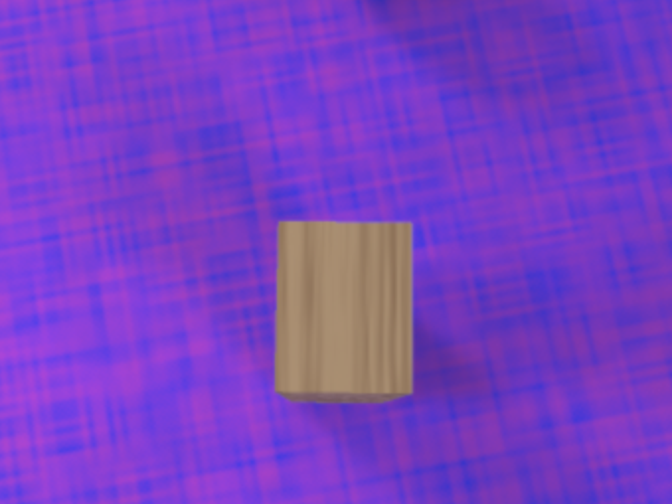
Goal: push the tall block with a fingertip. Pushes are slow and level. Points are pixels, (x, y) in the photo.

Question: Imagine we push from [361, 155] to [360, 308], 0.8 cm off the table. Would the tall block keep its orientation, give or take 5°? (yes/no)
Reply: no
